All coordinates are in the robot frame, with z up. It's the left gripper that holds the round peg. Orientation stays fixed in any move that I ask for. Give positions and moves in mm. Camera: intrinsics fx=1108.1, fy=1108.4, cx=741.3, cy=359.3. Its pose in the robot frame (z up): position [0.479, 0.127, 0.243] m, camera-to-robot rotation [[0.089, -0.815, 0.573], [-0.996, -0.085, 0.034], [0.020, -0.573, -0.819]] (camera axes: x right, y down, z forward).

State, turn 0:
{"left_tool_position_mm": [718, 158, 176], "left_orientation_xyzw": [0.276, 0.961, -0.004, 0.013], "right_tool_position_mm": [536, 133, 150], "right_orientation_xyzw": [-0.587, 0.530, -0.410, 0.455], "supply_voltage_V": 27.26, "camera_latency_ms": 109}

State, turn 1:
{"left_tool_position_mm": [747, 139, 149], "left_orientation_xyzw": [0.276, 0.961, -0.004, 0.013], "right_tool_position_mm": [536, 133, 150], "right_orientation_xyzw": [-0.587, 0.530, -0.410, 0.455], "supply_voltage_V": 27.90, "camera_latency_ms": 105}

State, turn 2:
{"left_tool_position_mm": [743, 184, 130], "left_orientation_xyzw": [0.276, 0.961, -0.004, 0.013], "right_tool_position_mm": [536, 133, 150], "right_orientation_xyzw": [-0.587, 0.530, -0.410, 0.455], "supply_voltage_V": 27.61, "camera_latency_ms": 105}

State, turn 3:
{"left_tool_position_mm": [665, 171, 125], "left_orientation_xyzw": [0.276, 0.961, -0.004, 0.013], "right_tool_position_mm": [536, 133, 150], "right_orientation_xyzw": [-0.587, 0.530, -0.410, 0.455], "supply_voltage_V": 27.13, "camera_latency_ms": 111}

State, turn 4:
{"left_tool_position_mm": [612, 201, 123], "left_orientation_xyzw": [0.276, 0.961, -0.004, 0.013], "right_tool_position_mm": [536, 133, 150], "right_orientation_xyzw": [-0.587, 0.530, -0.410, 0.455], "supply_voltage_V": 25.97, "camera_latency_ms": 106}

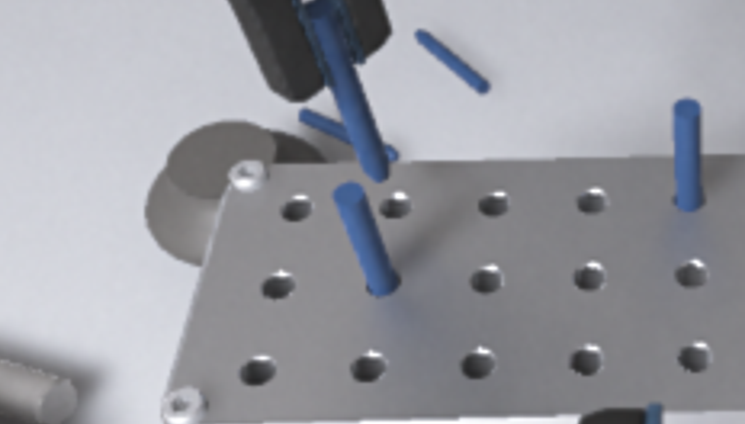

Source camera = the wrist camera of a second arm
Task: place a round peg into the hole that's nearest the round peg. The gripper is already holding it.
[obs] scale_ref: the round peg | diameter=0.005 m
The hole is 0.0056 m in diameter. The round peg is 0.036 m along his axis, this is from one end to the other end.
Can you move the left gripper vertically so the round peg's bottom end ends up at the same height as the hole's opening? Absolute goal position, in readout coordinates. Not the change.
[612, 201, 114]
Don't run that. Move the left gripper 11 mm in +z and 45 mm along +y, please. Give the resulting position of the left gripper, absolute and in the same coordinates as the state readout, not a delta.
[612, 246, 134]
